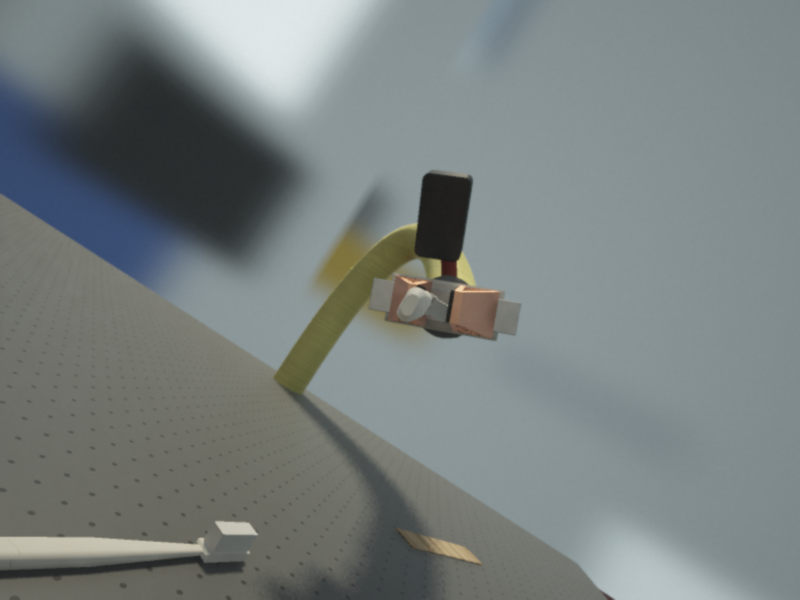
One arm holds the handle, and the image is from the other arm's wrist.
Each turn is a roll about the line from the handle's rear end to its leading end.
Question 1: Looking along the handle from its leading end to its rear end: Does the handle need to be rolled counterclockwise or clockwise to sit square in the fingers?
counterclockwise

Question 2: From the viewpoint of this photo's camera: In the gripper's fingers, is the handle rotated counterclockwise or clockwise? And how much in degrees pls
clockwise, 21°
